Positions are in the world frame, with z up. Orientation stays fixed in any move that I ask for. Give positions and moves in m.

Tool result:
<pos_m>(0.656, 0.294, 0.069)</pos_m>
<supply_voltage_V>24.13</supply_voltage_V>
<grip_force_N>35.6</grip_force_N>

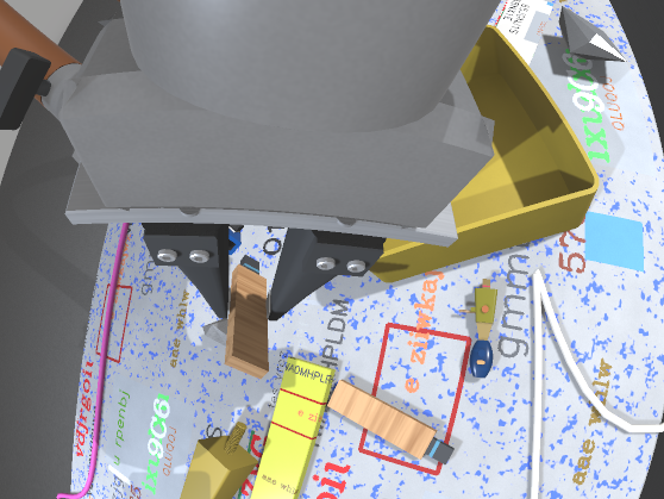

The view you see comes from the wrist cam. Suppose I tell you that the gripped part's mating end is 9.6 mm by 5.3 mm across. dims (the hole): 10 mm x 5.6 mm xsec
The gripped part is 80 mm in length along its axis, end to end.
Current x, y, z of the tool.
(0.656, 0.294, 0.069)
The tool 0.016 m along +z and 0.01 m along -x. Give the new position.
(0.646, 0.294, 0.085)
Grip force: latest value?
35.6 N
